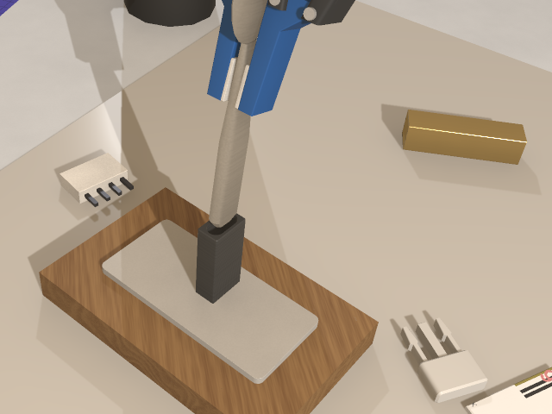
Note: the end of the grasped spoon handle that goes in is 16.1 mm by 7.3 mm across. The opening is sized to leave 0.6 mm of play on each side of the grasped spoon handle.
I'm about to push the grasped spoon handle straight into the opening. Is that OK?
No. Swing the grasped spoon handle's top 4° to the left and 5° toward the viewer, pivoting on its lower end. Turn it 2° clockwise, as seen from its top. Then slide it straight in.
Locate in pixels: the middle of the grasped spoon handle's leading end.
(222, 221)
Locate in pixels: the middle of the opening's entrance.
(222, 223)
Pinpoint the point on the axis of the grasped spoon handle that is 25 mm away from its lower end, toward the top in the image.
(228, 177)
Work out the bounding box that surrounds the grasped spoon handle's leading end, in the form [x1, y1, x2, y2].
[213, 216, 230, 227]
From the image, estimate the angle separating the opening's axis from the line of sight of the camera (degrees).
46°
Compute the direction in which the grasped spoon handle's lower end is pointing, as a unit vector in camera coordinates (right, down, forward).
[-0.16, 0.79, 0.60]
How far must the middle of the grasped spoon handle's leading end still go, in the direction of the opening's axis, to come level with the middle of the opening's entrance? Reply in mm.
0.7 mm
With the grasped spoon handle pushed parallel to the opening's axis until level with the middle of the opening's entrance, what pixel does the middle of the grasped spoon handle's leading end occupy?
(221, 222)
